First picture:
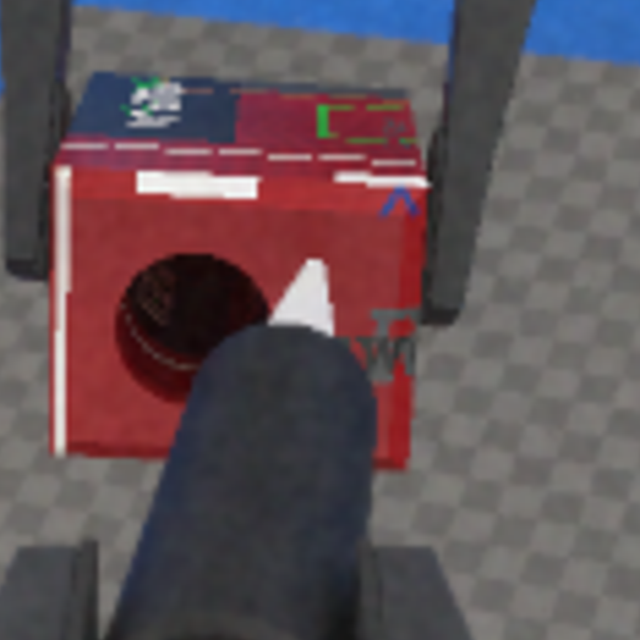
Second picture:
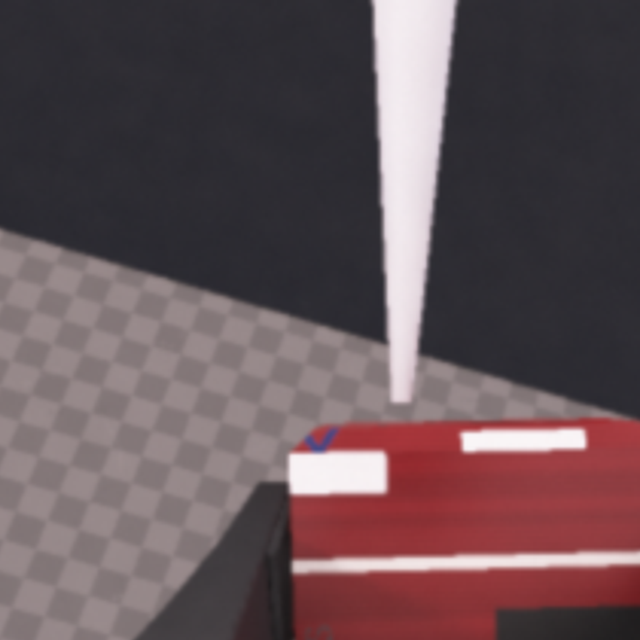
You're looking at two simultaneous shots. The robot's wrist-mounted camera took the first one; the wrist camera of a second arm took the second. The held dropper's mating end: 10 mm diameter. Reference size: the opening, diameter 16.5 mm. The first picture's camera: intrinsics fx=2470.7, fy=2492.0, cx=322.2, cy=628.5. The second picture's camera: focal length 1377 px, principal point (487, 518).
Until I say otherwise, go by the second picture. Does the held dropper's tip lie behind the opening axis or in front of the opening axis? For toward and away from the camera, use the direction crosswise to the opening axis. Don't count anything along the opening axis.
In front
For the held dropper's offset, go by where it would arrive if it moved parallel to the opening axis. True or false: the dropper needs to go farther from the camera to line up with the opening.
True
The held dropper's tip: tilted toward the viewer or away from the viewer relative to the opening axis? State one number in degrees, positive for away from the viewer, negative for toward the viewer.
1
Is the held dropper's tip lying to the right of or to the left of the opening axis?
Left
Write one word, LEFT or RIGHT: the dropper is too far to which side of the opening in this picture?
LEFT
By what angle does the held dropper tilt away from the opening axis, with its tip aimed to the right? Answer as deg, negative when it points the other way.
-3
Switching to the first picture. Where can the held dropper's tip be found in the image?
(314, 267)
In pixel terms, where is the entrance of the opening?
(193, 330)
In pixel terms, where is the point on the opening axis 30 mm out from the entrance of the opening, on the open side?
(181, 420)
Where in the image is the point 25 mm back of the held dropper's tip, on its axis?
(301, 329)
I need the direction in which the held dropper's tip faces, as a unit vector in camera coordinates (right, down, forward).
[0.05, -0.36, 0.93]
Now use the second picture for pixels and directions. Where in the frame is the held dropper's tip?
(401, 401)
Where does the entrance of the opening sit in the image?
(510, 421)
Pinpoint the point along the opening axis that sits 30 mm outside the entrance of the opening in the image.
(506, 149)
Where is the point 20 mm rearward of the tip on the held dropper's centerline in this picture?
(407, 209)
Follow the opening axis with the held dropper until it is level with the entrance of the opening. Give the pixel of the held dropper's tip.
(402, 425)
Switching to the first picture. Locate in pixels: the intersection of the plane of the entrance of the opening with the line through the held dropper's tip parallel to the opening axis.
(314, 261)
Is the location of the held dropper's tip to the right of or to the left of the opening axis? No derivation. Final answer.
Right
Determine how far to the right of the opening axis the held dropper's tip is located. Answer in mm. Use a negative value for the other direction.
12.0
